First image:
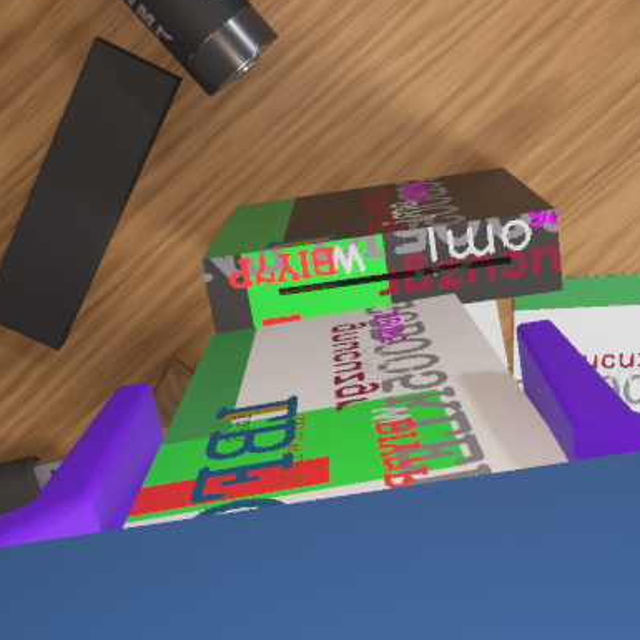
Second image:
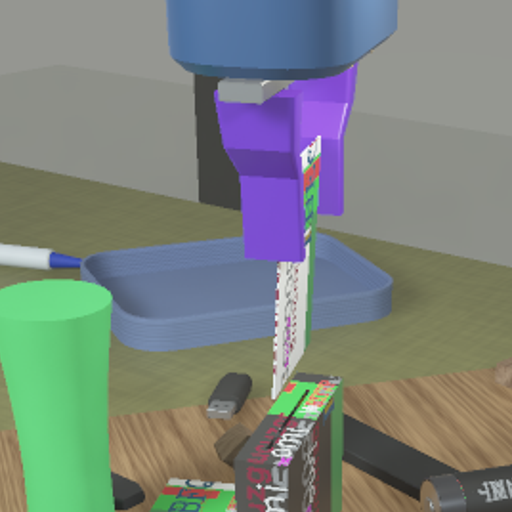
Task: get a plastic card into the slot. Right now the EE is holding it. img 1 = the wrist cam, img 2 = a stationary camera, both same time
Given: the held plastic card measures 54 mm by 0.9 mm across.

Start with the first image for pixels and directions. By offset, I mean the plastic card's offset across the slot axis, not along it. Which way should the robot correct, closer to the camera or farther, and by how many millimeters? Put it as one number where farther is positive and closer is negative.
-3.9 mm
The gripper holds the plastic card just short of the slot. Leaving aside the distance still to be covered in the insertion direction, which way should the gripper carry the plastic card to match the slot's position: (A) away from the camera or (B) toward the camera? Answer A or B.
B
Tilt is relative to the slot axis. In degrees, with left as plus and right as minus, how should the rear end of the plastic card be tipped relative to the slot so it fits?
+2°
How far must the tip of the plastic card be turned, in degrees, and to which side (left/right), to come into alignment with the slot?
2 degrees, right
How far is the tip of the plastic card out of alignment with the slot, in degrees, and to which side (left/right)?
2 degrees, left
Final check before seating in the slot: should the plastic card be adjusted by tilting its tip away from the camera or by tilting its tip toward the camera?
It should be adjusted by tilting its tip 4° toward the camera.
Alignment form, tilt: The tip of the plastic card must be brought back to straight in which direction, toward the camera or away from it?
The tip must be brought back 4° toward the camera.
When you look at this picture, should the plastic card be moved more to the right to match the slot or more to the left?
right
